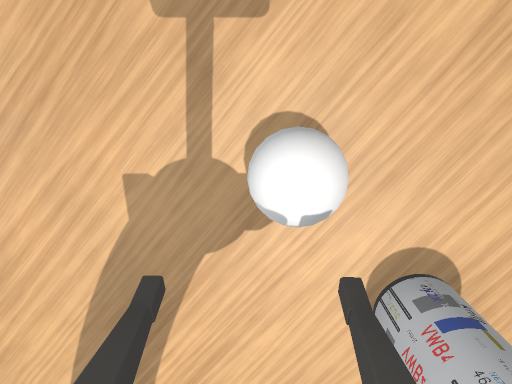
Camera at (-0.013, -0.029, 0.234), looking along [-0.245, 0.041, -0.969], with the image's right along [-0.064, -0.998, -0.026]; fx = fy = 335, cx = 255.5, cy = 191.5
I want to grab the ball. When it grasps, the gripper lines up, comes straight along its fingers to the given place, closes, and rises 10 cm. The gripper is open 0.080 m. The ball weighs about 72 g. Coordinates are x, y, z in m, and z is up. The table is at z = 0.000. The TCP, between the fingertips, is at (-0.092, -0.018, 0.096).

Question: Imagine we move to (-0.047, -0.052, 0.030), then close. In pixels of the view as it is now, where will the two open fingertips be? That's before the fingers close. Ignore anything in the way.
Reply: (240, 160) and (371, 160)

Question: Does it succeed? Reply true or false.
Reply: true

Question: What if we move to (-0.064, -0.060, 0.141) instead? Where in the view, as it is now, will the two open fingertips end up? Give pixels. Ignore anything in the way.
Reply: (245, 272) and (511, 274)

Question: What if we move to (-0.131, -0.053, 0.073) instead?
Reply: (249, 322) and (395, 324)

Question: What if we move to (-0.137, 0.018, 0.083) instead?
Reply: (117, 348) and (266, 350)

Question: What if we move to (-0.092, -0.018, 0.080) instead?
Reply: (173, 266) and (331, 267)
